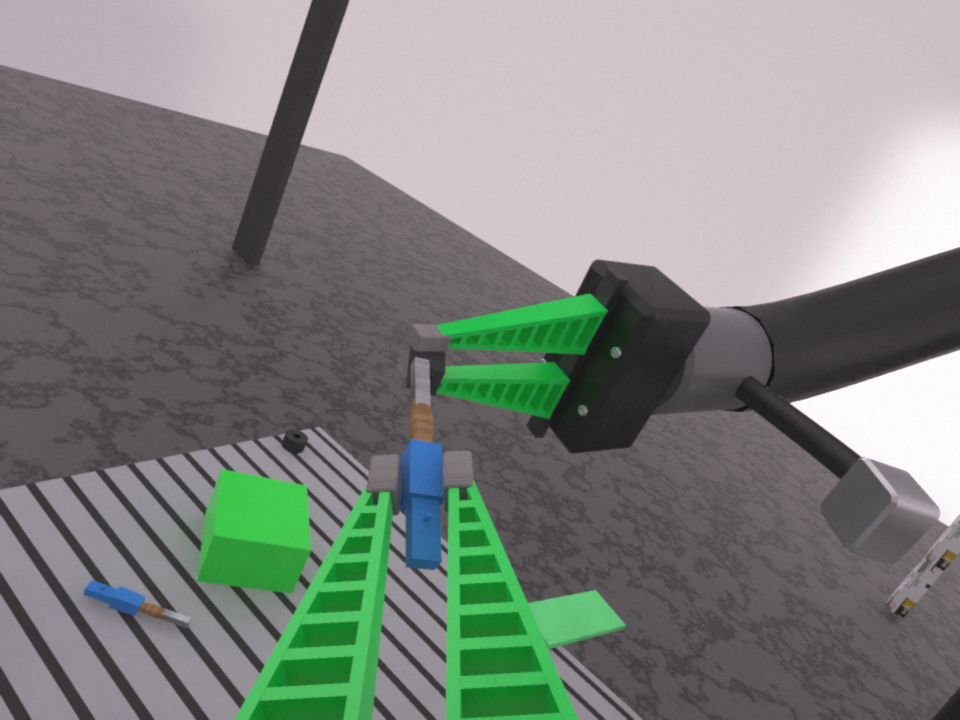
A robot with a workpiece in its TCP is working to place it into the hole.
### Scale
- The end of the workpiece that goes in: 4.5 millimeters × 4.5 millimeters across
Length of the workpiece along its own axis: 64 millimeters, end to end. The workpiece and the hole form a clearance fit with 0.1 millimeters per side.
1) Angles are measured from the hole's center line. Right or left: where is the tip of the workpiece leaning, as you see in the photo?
left
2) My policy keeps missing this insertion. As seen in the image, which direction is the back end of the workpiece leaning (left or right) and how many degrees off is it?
Right, 3.3 degrees
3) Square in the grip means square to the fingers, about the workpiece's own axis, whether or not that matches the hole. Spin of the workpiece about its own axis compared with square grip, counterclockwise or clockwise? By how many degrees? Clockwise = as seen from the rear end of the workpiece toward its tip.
Clockwise, 24.3 degrees
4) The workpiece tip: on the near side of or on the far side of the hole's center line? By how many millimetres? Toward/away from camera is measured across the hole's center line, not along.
Near side, 34.2 mm
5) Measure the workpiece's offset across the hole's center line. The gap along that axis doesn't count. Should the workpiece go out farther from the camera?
Yes
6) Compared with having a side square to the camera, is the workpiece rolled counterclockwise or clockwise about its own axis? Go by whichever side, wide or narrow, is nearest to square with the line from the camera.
Clockwise
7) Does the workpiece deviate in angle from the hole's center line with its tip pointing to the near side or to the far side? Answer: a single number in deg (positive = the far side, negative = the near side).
-17.6
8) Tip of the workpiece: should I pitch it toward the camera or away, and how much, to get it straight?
Away, 17.6°
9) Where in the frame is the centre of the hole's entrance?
(425, 380)
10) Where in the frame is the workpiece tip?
(419, 363)
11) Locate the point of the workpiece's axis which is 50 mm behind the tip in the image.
(422, 513)
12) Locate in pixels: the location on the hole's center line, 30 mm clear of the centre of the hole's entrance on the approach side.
(423, 428)
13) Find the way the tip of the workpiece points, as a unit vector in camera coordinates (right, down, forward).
[-0.07, -0.76, 0.64]
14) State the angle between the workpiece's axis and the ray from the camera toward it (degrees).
49.9 degrees
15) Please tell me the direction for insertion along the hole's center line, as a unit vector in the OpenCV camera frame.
[-0.04, -0.53, 0.85]
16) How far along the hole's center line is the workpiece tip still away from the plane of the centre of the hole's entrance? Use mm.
42.2 mm
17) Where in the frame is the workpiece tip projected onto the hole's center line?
(422, 451)
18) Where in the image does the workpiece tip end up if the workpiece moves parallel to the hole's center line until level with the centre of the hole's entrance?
(423, 299)
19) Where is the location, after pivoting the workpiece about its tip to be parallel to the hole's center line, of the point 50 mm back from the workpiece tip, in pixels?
(413, 473)
